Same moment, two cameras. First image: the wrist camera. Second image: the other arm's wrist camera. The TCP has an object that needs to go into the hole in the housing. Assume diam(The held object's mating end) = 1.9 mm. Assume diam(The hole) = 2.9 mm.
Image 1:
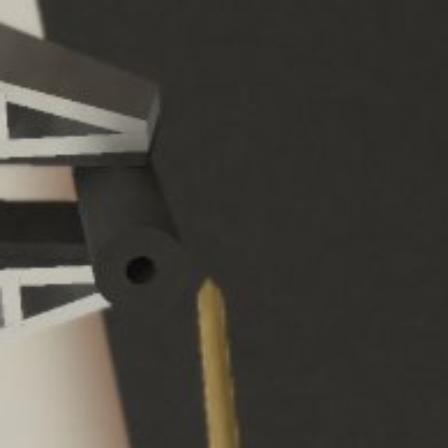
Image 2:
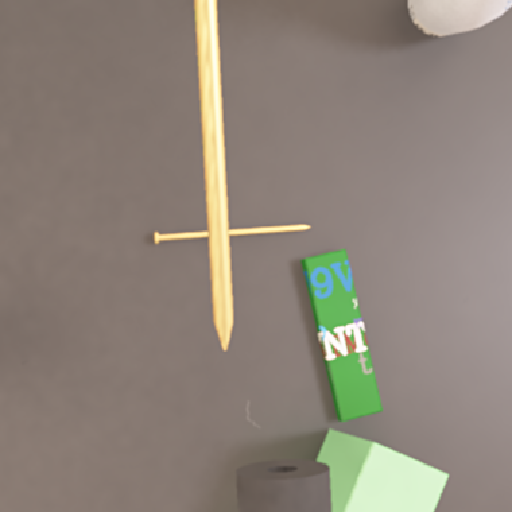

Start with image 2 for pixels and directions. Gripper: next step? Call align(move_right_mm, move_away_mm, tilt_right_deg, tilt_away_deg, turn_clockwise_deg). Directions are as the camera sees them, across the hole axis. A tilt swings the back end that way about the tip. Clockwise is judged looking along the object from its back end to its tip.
align(4.7, -3.9, -1, 7, 0)
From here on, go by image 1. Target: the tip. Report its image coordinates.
(208, 280)
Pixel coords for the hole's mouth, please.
(140, 270)
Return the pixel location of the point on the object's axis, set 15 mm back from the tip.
(217, 374)
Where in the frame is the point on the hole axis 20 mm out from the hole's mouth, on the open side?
(173, 383)
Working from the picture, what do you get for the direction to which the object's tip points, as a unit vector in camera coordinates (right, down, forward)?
[0.10, -0.33, 0.94]
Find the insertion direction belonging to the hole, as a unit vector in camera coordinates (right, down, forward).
[-0.03, -0.33, 0.94]
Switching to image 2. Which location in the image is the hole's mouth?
(282, 469)
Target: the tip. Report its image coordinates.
(225, 349)
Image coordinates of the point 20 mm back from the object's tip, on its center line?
(213, 139)
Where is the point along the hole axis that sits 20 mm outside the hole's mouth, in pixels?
(269, 255)
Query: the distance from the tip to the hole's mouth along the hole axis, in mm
11.4
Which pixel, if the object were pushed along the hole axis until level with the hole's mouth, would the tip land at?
(232, 463)
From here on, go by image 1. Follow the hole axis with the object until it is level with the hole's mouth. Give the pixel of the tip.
(186, 224)
